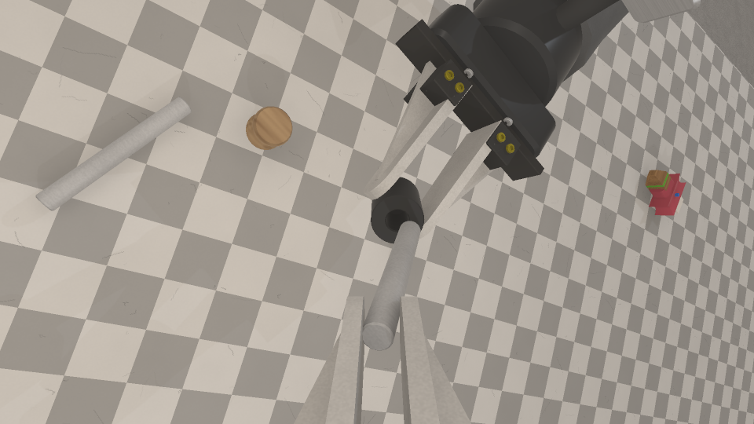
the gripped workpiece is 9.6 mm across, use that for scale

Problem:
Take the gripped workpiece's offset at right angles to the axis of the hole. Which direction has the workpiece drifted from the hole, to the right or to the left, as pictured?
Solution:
It has drifted to the right.
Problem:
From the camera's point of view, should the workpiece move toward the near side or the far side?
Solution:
Toward the near side.
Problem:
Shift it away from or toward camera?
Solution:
Toward
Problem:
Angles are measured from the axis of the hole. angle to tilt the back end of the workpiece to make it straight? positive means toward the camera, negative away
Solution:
-4°
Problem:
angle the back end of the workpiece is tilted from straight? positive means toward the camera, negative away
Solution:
+4°
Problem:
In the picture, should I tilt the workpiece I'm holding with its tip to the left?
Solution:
Yes
